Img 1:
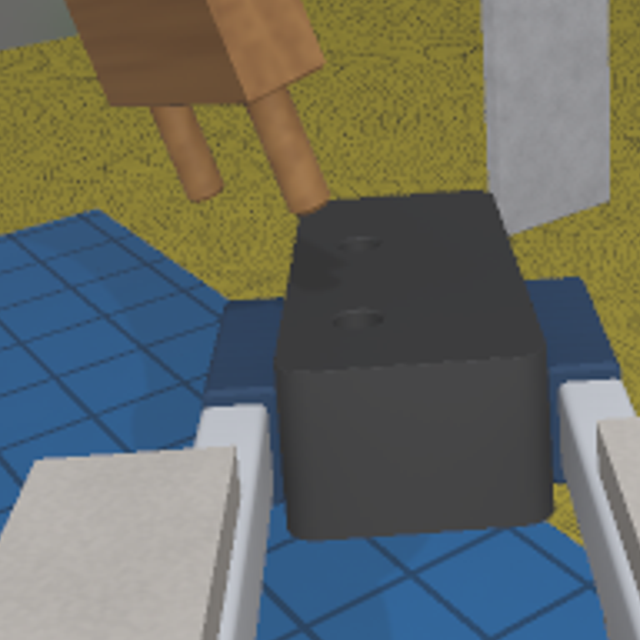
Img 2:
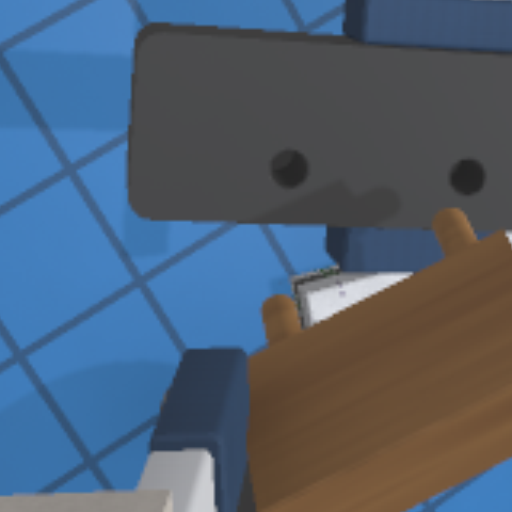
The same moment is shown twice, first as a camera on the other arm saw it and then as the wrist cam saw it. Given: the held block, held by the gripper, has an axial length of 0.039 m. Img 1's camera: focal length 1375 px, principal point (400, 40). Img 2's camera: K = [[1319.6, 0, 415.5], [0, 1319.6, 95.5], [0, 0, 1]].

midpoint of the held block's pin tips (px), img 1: (256, 201)
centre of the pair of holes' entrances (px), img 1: (358, 278)
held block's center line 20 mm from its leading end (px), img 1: (185, 31)
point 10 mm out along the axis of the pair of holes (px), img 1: (351, 187)
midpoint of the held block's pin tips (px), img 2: (362, 263)
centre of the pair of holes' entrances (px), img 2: (379, 173)
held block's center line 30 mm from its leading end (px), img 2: (412, 408)
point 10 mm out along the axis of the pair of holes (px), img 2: (394, 188)
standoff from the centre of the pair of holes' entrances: 8.3 mm
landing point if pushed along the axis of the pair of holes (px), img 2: (351, 247)
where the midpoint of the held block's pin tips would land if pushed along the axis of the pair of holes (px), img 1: (262, 276)

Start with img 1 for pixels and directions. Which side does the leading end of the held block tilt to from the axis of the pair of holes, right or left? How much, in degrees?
right, 17.4°

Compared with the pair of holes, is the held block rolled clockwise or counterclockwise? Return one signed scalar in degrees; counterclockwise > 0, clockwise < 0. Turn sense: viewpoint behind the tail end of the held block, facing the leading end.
33.1

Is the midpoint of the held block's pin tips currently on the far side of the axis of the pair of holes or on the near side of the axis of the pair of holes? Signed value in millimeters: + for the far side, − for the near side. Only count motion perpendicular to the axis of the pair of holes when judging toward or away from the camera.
3.7

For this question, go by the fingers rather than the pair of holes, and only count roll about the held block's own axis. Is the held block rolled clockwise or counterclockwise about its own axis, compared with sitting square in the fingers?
counterclockwise

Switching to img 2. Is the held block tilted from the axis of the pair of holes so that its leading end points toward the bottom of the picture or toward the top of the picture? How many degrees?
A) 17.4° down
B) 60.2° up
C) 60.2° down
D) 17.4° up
D

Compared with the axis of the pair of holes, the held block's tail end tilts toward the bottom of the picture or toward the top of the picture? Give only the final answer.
down
